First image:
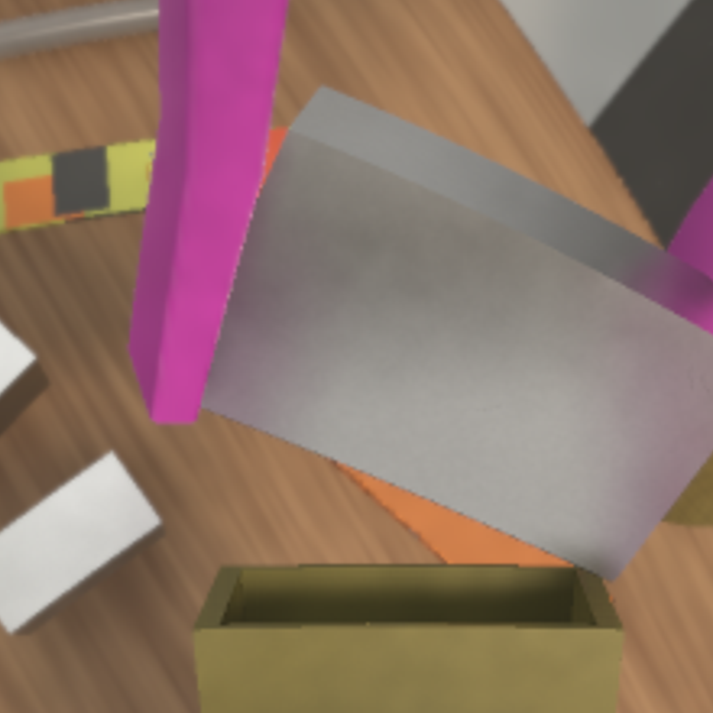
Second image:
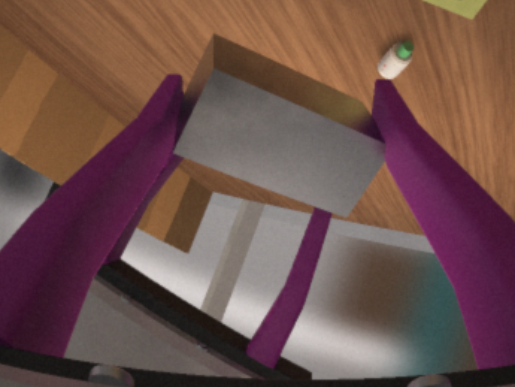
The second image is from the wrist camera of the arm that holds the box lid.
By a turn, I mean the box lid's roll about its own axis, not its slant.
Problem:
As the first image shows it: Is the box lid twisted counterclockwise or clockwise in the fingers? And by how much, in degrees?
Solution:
Clockwise, 27°

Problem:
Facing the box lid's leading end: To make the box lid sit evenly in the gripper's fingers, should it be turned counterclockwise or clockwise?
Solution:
Clockwise
